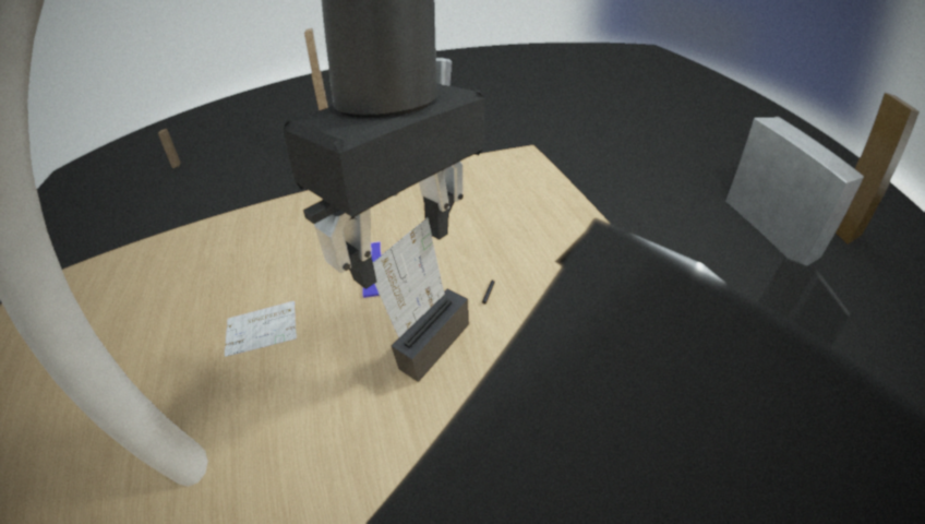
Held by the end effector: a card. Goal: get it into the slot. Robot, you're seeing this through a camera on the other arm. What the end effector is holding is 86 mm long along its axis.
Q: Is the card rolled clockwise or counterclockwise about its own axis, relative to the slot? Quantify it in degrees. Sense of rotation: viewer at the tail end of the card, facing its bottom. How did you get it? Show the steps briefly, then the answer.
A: Across its bottom, its midline runs from [399, 336] to [443, 294]
Matched to the slot, that would run from [402, 337] to [440, 293]
So it's rolled about 6° clockwise
Answer: 6° clockwise

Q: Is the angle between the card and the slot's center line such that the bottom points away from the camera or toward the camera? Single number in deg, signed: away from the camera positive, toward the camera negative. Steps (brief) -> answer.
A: If it were straight, the card would be seen about 40° from end-on
It's seen about 35° from end-on
Its tail end leans 40 - 35 = 5° toward the camera, so its bottom points away from the camera
Answer: 5

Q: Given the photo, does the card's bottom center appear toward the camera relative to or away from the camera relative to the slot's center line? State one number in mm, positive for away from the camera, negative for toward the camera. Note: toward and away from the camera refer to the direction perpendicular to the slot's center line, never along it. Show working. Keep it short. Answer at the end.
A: Bottom at [422, 315], slot at [428, 320]
Gap along the axis ≈ 16.4 mm
Pushed straight in, it lands at [424, 327]
Its miss has a component of 5.4 px toward the camera
Scale that way ≈ 0.92 px/mm
Offset = 5.4 / 0.92 = 5.9 mm
Answer: -5.9

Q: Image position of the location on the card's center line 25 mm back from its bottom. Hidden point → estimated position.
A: [416, 296]

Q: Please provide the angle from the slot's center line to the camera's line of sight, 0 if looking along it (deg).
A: 39

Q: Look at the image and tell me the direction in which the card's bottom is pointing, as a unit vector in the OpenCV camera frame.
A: [0.09, 0.66, 0.74]
